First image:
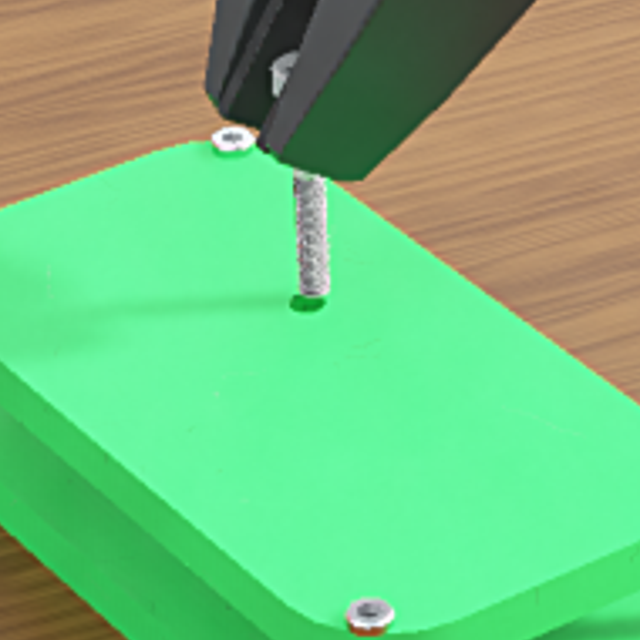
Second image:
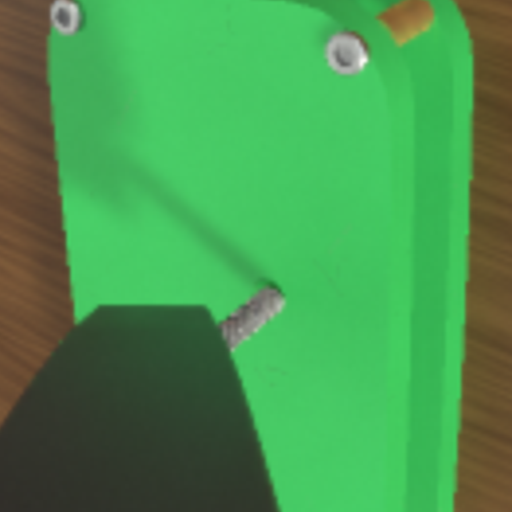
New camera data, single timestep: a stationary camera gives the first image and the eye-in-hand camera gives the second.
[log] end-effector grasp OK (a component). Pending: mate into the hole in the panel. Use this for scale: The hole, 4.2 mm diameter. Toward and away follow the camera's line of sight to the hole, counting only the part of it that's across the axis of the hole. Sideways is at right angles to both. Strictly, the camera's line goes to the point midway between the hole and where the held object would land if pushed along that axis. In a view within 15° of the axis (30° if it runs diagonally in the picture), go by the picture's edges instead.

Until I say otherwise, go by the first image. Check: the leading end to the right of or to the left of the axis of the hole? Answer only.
Right
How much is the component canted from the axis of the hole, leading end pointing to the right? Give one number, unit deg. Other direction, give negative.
0
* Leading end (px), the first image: x=314, y=289
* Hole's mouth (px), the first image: x=307, y=302
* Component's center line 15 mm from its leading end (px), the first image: x=309, y=184
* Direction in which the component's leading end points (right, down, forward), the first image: [0.04, 0.77, 0.63]
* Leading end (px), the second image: x=271, y=299
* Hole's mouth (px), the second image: x=269, y=294
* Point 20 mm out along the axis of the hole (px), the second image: x=187, y=359
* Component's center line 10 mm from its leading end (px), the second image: x=232, y=331
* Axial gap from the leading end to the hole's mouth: 1.4 mm
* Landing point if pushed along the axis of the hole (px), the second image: x=276, y=295
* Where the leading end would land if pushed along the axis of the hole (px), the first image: x=314, y=298
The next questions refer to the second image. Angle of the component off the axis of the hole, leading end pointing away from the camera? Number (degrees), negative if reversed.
0
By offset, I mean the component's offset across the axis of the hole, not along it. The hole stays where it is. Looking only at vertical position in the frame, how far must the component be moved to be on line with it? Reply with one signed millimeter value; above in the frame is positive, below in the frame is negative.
+0.8 mm
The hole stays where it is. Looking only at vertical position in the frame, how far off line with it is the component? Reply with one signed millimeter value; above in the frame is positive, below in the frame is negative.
-0.8 mm
